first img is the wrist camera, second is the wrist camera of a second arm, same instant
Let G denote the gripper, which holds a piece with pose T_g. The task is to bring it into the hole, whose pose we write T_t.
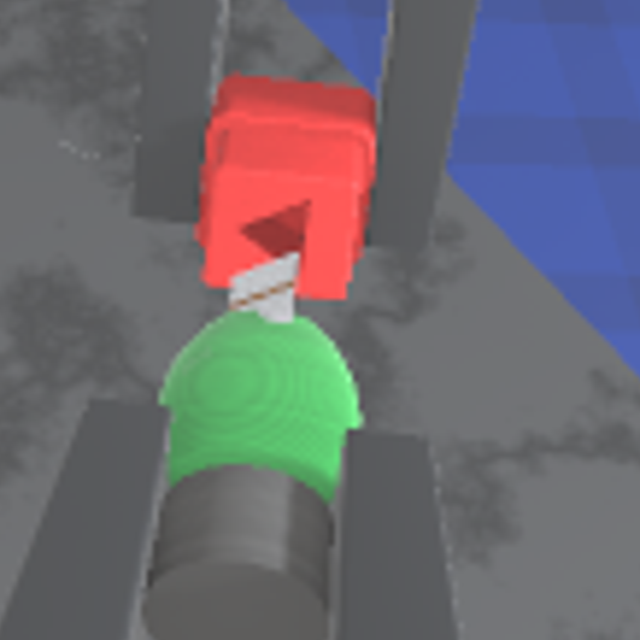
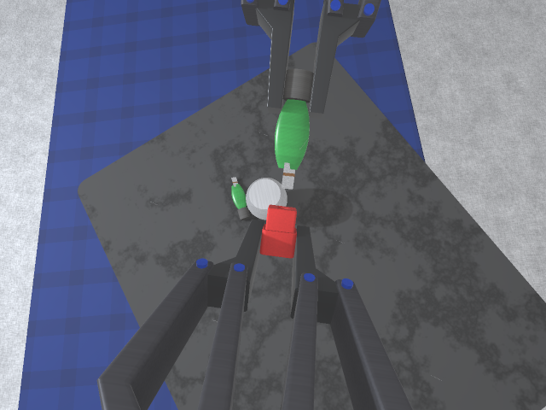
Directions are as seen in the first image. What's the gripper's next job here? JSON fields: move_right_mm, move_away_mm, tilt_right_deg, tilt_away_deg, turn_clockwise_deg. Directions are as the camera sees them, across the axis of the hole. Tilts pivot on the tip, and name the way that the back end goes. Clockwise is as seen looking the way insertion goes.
{"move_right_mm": 0.1, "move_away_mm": -0.1, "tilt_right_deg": 0, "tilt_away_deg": 0, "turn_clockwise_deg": 0}
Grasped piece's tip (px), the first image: (274, 279)
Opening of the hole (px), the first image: (280, 236)
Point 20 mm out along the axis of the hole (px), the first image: (270, 323)
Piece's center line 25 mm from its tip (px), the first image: (260, 403)
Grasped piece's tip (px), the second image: (285, 188)
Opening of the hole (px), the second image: (282, 207)
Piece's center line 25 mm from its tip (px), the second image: (291, 139)
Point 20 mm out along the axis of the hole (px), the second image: (287, 169)
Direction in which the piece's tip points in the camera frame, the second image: [-0.12, 0.98, 0.14]
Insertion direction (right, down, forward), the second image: [-0.12, 0.98, 0.14]
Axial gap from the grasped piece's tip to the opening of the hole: 10.3 mm
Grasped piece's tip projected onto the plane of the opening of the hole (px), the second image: (282, 207)
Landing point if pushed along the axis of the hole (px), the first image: (279, 236)
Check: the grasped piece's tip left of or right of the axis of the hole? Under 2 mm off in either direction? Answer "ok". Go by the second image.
ok
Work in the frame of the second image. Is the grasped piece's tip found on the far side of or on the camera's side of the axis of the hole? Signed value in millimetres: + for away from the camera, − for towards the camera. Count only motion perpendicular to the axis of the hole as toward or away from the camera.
0.1
